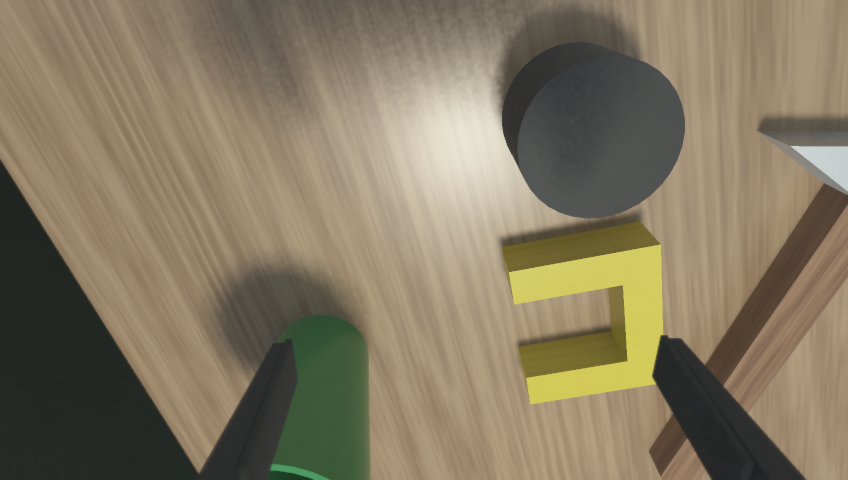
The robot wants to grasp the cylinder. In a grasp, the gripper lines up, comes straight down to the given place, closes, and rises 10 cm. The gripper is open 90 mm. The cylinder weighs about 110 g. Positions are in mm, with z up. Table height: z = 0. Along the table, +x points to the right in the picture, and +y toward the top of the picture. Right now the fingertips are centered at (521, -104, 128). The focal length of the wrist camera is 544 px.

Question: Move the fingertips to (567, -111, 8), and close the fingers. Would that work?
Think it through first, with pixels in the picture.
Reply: Open fingertips: (453, 207) and (652, 204)
Their height above the table: 8 mm
Way in: clear.
Between the pads: nothing. They close 3 mm to the side of it.
Answer: No.
